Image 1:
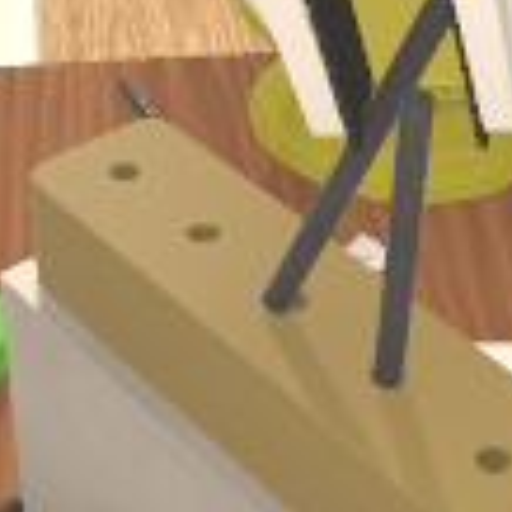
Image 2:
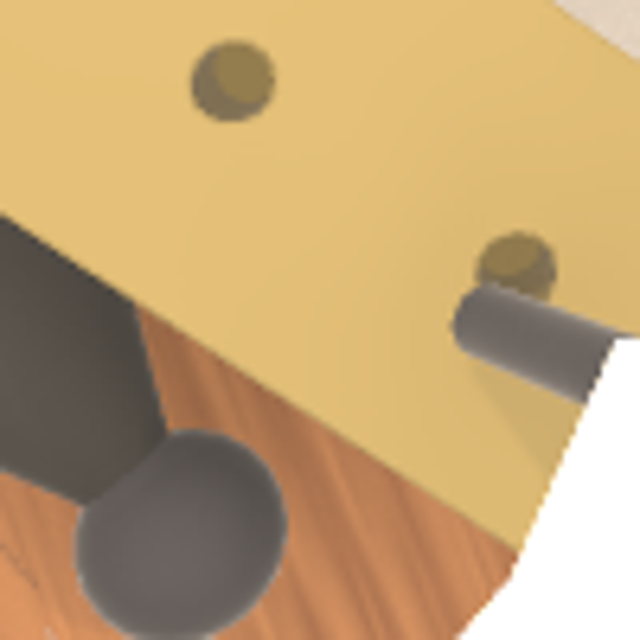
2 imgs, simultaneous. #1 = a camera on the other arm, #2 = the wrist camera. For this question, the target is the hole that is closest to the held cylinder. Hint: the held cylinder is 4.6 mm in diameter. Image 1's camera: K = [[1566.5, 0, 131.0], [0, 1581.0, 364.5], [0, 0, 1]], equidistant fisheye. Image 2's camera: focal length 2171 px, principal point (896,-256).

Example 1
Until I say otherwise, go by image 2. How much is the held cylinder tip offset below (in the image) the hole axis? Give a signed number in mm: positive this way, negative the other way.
2.7
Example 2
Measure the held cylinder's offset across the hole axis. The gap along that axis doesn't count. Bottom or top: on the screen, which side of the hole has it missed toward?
bottom
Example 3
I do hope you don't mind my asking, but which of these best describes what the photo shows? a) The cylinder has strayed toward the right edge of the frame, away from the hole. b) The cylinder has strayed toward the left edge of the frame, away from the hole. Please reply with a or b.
b
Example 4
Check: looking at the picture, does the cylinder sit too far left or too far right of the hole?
Too far left
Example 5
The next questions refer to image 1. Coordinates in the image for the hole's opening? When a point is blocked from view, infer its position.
(291,299)
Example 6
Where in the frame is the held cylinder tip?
(274,303)
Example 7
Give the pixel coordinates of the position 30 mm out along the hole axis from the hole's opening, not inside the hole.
(299,139)
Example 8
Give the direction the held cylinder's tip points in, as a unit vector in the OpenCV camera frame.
[-0.31, 0.62, 0.72]
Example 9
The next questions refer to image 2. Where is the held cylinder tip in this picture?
(485,321)
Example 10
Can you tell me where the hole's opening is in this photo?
(517,275)
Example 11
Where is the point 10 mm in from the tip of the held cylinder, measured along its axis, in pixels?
(549,347)
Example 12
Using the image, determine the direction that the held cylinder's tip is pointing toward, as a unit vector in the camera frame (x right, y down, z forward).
[-0.54, 0.07, 0.84]
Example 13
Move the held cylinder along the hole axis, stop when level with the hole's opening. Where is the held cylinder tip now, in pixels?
(484,318)
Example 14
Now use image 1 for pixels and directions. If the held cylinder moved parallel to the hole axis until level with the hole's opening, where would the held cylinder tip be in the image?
(274,308)
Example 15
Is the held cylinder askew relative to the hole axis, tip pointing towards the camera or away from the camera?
away
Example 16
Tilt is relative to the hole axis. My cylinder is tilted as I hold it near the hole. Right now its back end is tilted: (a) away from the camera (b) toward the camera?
b
